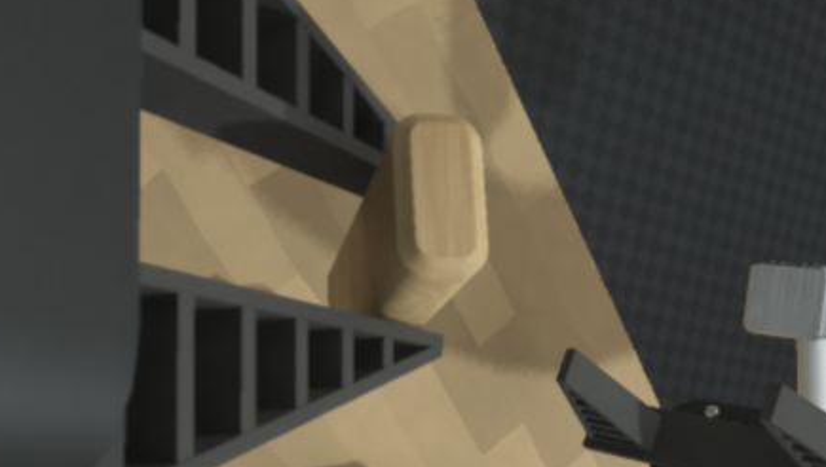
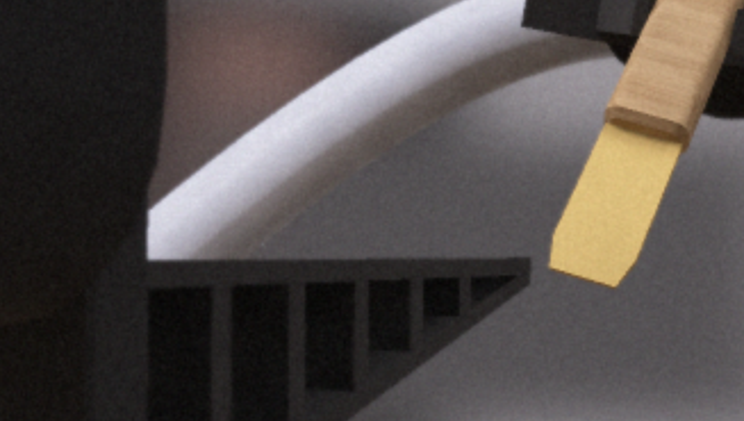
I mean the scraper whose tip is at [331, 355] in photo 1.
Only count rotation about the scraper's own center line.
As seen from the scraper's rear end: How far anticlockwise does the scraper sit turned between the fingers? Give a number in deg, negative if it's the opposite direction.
2
